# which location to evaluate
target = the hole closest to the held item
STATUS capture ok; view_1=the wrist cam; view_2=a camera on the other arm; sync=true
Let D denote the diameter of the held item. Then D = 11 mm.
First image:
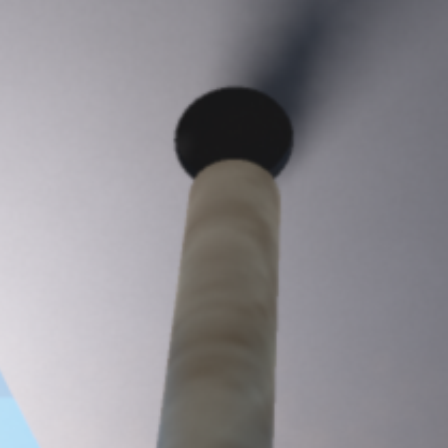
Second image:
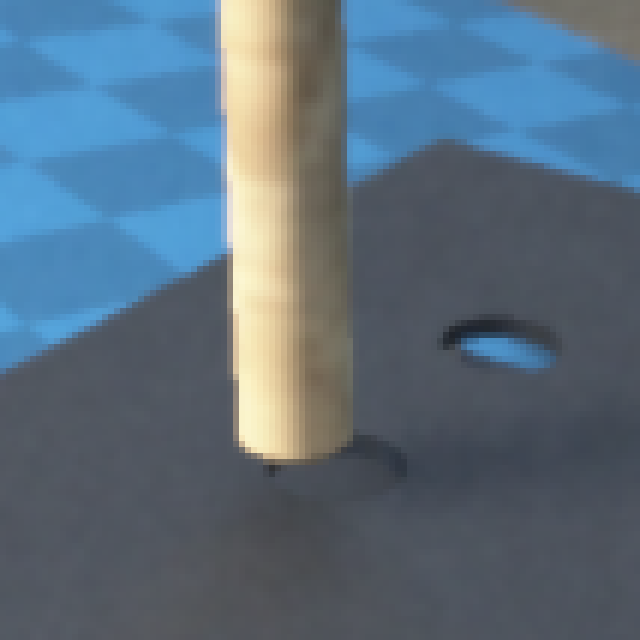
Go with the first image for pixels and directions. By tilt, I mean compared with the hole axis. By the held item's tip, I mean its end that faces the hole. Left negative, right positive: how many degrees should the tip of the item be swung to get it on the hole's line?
-3.6°
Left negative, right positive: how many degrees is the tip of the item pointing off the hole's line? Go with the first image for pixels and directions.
3.6°
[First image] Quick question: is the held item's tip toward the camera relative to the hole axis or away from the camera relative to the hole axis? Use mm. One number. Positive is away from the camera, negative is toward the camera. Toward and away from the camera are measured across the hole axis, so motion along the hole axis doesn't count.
5.1
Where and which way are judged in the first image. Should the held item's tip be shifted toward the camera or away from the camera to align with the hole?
Toward
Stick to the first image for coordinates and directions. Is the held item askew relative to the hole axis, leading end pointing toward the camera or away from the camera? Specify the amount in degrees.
Away, 0.3°
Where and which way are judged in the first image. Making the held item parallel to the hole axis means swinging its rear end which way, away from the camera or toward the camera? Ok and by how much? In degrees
Away, 0.3°
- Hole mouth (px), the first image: (234, 141)
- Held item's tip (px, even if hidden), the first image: (235, 193)
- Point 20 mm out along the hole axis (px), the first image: (238, 227)
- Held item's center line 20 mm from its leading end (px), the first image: (227, 285)
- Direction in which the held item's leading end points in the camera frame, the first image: [0.06, -0.61, 0.79]
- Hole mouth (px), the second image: (336, 465)
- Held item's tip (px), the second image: (297, 448)
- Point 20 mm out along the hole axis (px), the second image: (340, 285)
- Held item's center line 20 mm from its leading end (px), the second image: (291, 258)
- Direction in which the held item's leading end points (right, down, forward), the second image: [-0.05, 0.90, 0.43]
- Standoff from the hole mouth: 3.7 mm
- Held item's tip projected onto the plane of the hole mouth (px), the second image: (297, 480)
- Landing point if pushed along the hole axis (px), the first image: (234, 178)
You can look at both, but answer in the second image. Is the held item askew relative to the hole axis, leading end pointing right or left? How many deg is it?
Right, 2.2°
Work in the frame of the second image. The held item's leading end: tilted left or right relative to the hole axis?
Right
